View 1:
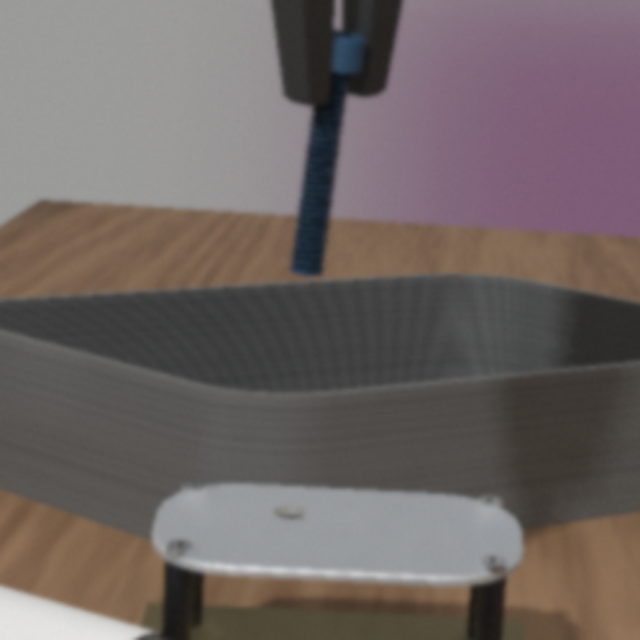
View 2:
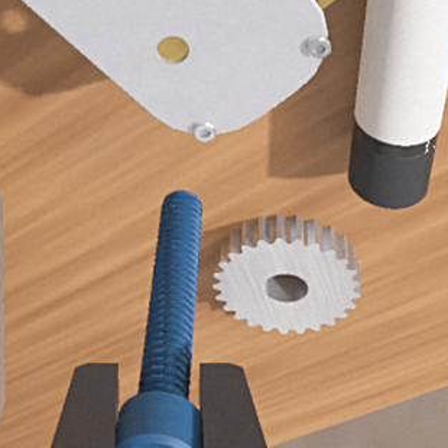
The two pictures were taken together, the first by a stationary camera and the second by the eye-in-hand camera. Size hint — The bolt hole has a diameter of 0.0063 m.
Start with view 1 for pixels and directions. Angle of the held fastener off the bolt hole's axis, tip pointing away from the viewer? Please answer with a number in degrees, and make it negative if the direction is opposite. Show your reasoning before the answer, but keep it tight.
Tip at (306, 272)
30 mm back along its center line: (329, 102)
If it were straight, that would be at (314, 102)
The difference has a component of 1.8 px away from the viewer
At about 1.33 px/mm, that's 1.8 / 1.33 = 1.4 mm
Its back end leans asin(1.4 / 30) = 3° that way, so its tip points toward the viewer
Final answer: -3

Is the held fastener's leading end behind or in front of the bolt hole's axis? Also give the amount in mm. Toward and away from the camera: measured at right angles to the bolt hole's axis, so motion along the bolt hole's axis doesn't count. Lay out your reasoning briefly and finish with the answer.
View 1: tip at (306, 272), bolt hole at (291, 512)
View 2: tip at (182, 205), bolt hole at (172, 50)
Let g be the gap along the axis, d the offset away from view 1's camera, and s the offset to the right in view 1
s ≈ 0.4 mm
In view 1 it looks 41.0 mm out along the axis: 0.93 g + 0.37 d = 41.0
In view 2 it looks 0.7 mm across the axis (right is positive): -0.74 d - 0.68 s = 0.7
Solving: g = 44.6 mm, d = -1.3 mm
Final answer: In front, 1.3 mm

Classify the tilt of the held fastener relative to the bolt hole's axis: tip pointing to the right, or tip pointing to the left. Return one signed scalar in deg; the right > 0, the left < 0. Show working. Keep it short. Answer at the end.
Tip at (306, 272)
30 mm back along its center line: (329, 102)
If it were straight, that would be at (314, 102)
The difference has a component of 14.6 px to the right
At about 5.94 px/mm, that's 14.6 / 5.94 = 2.5 mm
Its back end leans asin(2.5 / 30) = 5° that way, so its tip points to the left
Final answer: -5
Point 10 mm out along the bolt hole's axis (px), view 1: (294, 459)
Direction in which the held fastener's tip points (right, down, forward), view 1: [-0.15, 0.97, 0.20]
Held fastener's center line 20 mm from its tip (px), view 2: (171, 309)
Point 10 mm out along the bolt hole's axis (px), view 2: (173, 79)
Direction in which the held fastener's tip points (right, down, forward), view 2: [0.09, -0.46, 0.88]
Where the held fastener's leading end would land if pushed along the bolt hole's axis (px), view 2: (176, 45)
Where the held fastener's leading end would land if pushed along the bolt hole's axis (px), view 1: (293, 515)

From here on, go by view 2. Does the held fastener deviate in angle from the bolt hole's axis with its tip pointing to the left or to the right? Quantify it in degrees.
Right, 5 degrees
